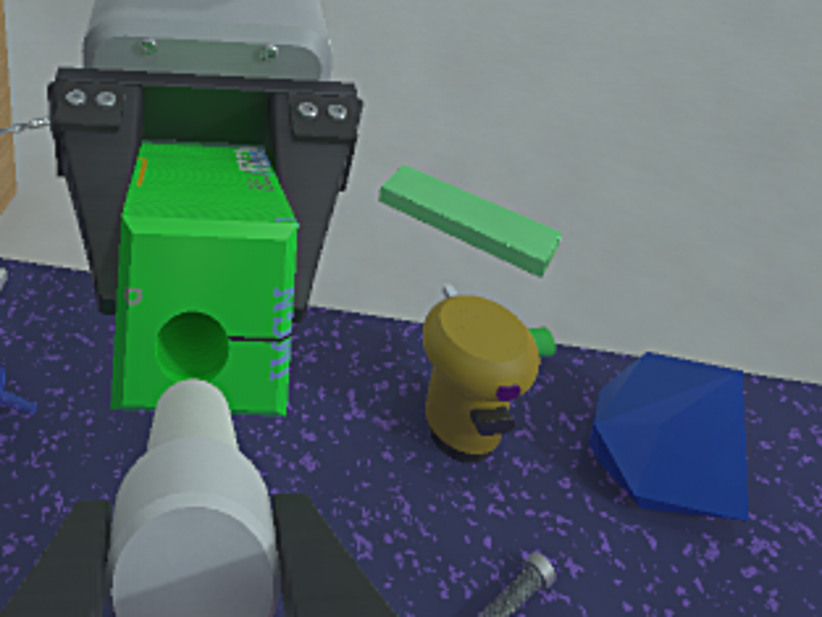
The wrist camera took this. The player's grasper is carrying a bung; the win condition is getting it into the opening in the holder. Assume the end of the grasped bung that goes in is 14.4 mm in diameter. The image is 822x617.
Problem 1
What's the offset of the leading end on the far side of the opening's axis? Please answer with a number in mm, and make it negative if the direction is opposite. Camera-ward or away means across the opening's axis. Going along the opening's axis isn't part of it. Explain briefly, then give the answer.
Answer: Leading end at (192, 417), opening at (192, 348)
Gap along the axis ≈ 26.1 mm
Pushed straight in, it lands at (191, 334)
Its miss has a component of 13.7 px nearer to the camera
Scale that way ≈ 5.07 px/mm
Offset = 13.7 / 5.07 = 2.7 mm
=> -2.7
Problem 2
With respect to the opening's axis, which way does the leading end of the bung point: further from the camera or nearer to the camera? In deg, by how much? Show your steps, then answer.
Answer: Leading end at (192, 417)
30 mm back along its center line: (192, 571)
If it were straight, that would be at (194, 578)
The difference has a component of 7.0 px nearer to the camera
At about 8.56 px/mm, that's 7.0 / 8.56 = 0.8 mm
Its rear end leans asin(0.8 / 30) = 2° that way, so its leading end points further from the camera
=> Further, 2°
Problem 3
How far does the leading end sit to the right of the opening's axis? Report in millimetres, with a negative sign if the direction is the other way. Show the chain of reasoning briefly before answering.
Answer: Leading end at (192, 417), opening at (192, 348)
Gap along the axis ≈ 26.1 mm
Pushed straight in, it lands at (191, 334)
Its miss has a component of 0.7 px to the left
Scale that way ≈ 5.09 px/mm
Offset = 0.7 / 5.09 = 0.1 mm
=> -0.1
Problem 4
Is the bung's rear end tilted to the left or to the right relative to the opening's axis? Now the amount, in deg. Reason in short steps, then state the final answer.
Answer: Leading end at (192, 417)
30 mm back along its center line: (192, 571)
If it were straight, that would be at (194, 578)
The difference has a component of 1.1 px to the left
At about 8.61 px/mm, that's 1.1 / 8.61 = 0.1 mm
Its rear end leans asin(0.1 / 30) = 0° that way
=> 0°
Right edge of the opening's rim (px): (229, 347)
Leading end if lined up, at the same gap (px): (193, 434)
